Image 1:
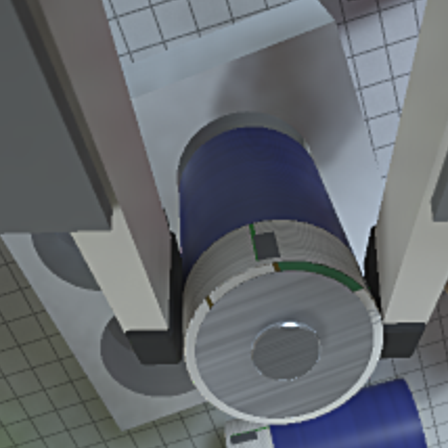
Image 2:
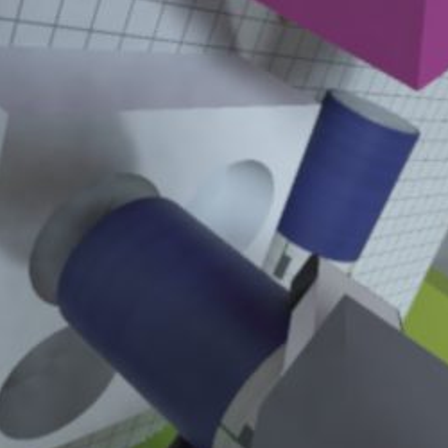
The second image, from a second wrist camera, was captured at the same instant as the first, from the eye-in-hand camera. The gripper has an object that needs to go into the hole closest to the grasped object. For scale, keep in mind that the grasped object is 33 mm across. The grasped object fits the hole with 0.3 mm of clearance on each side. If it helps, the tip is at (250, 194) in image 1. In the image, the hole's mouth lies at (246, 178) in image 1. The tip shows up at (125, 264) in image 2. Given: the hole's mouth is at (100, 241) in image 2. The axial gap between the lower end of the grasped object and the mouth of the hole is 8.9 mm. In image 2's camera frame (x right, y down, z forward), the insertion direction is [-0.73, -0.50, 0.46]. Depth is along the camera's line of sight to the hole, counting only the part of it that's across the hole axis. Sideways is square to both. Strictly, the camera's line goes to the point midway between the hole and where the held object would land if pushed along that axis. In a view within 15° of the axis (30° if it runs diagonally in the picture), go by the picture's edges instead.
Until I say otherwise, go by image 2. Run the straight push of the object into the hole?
Yes. It's lined up and straight, so push it straight in.
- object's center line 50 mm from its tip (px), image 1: (277, 312)
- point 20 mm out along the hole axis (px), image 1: (255, 215)
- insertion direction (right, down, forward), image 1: [-0.12, -0.51, 0.85]
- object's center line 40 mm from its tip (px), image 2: (256, 379)
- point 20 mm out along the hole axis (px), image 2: (159, 293)
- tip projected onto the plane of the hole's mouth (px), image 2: (100, 241)
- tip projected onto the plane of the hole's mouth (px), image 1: (246, 178)

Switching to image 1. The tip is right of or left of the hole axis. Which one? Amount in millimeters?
0.0 mm
